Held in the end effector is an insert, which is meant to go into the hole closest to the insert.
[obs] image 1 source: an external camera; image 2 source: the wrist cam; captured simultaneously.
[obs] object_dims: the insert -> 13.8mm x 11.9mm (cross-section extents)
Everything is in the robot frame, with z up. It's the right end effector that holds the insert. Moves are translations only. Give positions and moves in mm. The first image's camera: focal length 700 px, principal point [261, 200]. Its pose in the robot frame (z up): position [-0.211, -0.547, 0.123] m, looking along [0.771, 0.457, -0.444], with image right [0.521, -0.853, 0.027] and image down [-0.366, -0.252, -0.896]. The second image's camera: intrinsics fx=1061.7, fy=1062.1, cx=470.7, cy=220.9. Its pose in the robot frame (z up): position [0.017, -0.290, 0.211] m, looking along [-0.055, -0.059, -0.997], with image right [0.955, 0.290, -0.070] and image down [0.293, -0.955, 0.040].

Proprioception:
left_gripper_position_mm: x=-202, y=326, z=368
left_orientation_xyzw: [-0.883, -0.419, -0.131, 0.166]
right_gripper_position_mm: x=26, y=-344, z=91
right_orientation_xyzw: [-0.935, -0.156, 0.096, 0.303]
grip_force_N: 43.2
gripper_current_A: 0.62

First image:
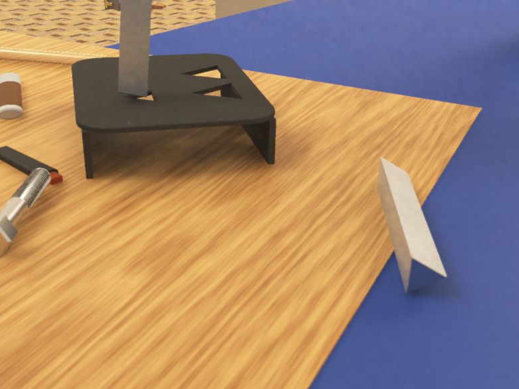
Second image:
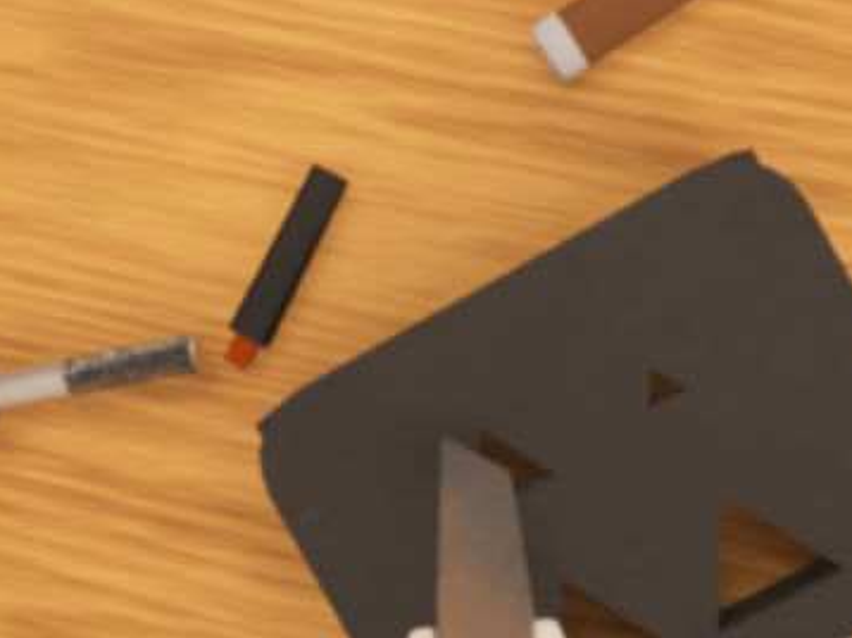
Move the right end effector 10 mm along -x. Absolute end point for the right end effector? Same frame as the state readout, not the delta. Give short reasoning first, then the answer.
Now at x=26, y=-344, z=91
Move by x=-10, y=0, z=0
x: 26 - 10 = 16
y: -344 + 0 = -344
z: 91 + 0 = 91
So: x=16, y=-344, z=91
